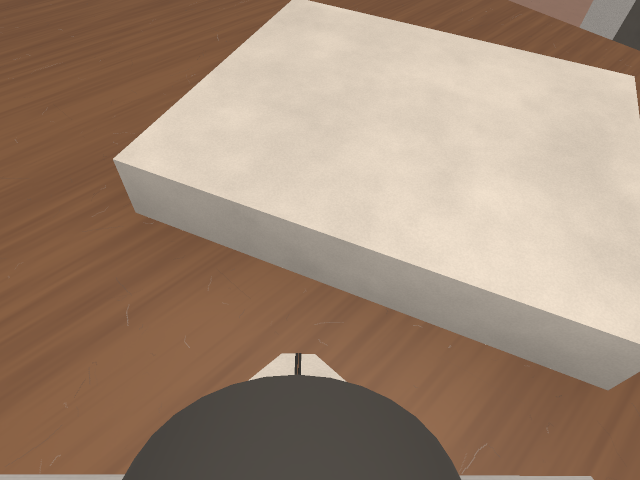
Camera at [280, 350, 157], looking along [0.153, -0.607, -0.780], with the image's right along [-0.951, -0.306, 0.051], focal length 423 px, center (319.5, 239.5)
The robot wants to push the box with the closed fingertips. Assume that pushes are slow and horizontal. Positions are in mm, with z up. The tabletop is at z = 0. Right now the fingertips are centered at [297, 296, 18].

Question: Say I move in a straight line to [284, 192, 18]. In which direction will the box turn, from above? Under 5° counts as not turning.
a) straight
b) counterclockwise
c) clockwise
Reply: a

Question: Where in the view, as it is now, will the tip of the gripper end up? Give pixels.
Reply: [396, 177]
